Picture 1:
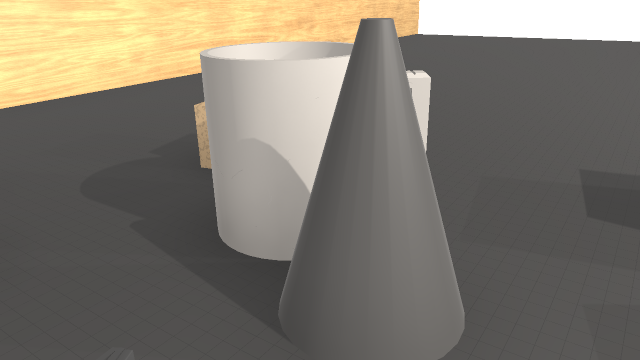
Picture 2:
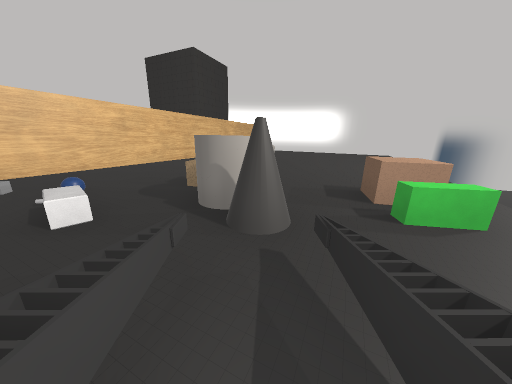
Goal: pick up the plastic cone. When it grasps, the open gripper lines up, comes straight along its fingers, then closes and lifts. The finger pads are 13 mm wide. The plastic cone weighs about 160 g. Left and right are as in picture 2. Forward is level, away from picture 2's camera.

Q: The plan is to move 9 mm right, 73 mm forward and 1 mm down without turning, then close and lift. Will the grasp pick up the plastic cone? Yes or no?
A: Yes

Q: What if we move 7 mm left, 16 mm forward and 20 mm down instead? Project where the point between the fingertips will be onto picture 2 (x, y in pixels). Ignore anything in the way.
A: (243, 235)

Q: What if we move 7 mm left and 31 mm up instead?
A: (242, 180)

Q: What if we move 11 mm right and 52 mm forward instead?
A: (263, 199)
